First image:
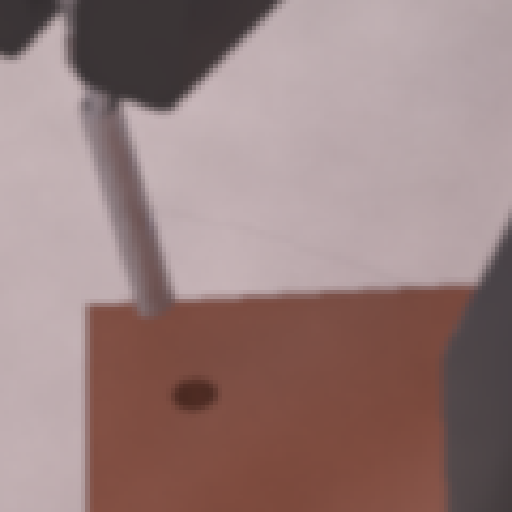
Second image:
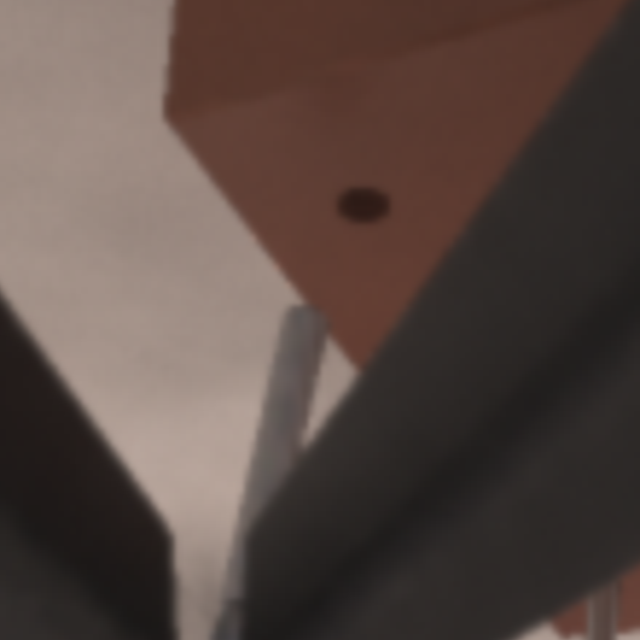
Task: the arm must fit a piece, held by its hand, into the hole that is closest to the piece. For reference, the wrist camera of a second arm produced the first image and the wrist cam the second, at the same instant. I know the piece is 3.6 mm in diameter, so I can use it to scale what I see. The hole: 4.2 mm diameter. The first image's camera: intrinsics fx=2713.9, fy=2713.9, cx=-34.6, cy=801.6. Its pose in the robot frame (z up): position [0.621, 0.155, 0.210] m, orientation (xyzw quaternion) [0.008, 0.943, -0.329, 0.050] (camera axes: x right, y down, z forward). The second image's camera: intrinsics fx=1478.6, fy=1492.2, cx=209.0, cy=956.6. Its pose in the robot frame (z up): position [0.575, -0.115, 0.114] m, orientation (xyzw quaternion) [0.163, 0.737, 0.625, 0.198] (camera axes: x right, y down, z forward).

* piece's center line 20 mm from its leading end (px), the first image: (105, 125)
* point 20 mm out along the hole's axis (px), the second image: (342, 458)
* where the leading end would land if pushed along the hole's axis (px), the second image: (317, 201)
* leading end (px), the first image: (156, 305)
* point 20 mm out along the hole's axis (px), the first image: (186, 217)
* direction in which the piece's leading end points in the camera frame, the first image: [0.26, 0.59, 0.76]
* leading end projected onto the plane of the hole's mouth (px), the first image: (160, 383)
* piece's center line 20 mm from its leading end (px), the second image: (248, 577)
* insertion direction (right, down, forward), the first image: [0.10, 0.62, 0.78]
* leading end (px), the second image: (307, 314)
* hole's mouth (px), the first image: (194, 394)
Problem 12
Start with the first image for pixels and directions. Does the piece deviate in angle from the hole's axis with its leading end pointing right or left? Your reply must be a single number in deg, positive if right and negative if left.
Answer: 9
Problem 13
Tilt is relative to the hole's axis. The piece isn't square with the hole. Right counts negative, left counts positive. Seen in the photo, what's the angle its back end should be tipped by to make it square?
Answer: -9°
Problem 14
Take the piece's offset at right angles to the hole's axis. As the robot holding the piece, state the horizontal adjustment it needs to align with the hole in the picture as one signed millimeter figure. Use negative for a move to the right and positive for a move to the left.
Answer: -3.0 mm
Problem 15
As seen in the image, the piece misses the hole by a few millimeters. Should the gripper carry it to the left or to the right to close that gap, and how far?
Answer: To the right, 3.0 mm
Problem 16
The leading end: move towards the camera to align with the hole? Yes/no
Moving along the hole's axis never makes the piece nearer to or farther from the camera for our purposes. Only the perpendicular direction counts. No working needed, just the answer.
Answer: yes
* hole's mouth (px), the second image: (362, 205)
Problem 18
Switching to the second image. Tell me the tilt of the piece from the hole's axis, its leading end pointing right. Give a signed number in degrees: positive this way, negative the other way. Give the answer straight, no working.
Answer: 8
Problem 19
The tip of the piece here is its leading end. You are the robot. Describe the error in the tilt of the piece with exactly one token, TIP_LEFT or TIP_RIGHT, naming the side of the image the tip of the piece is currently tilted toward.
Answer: TIP_RIGHT
